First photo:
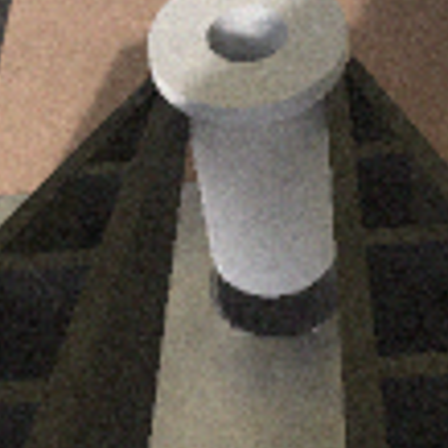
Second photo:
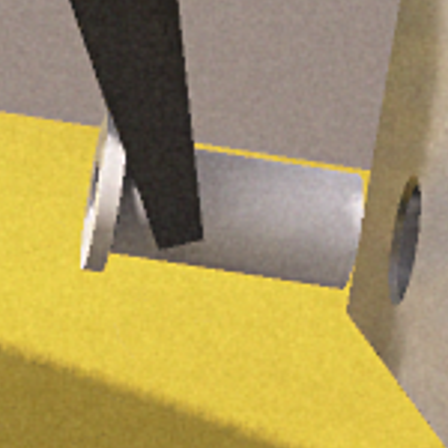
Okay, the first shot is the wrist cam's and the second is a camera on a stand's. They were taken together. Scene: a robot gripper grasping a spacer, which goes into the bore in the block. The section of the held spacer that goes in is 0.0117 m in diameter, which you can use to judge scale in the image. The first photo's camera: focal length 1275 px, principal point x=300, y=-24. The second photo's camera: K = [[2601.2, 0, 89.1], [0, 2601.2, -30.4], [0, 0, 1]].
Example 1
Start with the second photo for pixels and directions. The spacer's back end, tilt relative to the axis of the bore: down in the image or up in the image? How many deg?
0 deg
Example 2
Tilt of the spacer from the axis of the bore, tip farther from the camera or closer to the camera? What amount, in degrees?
0 deg
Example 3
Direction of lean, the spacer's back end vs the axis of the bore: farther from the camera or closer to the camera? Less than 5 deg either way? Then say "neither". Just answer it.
neither
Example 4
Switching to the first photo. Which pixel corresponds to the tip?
x=274, y=242
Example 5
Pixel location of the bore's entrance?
x=279, y=279
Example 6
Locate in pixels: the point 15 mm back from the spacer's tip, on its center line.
x=259, y=130
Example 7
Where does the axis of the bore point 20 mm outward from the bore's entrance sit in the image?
x=260, y=135
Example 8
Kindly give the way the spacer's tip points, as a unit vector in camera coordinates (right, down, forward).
[0.07, 0.76, 0.65]
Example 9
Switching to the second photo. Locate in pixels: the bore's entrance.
x=404, y=240
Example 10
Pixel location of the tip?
x=350, y=231
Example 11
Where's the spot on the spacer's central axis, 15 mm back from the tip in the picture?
x=203, y=208
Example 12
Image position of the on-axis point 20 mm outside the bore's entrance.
x=209, y=209
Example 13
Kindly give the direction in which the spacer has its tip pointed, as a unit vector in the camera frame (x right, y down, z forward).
[0.99, 0.16, 0.06]
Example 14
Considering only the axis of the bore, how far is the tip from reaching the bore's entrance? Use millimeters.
6 mm
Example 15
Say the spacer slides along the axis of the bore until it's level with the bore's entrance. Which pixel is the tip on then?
x=404, y=240
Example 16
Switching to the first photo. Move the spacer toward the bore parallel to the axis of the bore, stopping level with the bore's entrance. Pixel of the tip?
x=279, y=279
